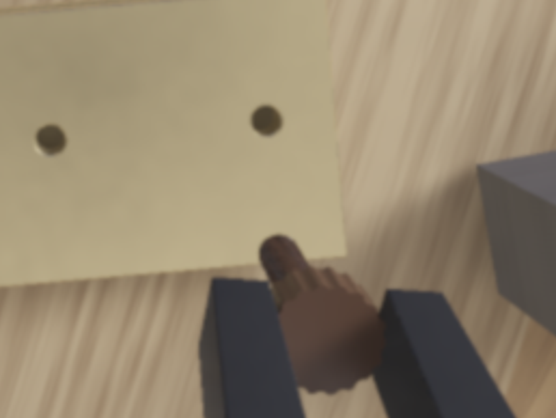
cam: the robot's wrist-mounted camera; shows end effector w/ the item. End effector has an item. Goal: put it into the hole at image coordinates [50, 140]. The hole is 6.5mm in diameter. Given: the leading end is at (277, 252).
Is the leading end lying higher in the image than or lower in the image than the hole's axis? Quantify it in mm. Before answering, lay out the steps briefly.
Leading end at (277, 252), hole at (50, 140)
Gap along the axis ≈ 67.1 mm
Pushed straight in, it lands at (191, 147)
Its miss has a component of 7.0 px toward the bottom of the picture
Scale that way ≈ 4.71 px/mm
Offset = 7.0 / 4.71 = 1.5 mm
Answer: Lower, 1.5 mm
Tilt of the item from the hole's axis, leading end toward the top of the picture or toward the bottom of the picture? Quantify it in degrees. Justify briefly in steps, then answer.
Leading end at (277, 252)
20 mm back along its center line: (319, 327)
If it were straight, that would be at (322, 306)
The difference has a component of 22.0 px toward the bottom of the picture
At about 8.05 px/mm, that's 22.0 / 8.05 = 2.7 mm
Its back end leans asin(2.7 / 20) = 8° that way, so its leading end points toward the top of the picture
Answer: Up, 8°
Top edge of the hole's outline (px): (50, 125)
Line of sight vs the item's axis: 29°
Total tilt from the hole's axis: 8°
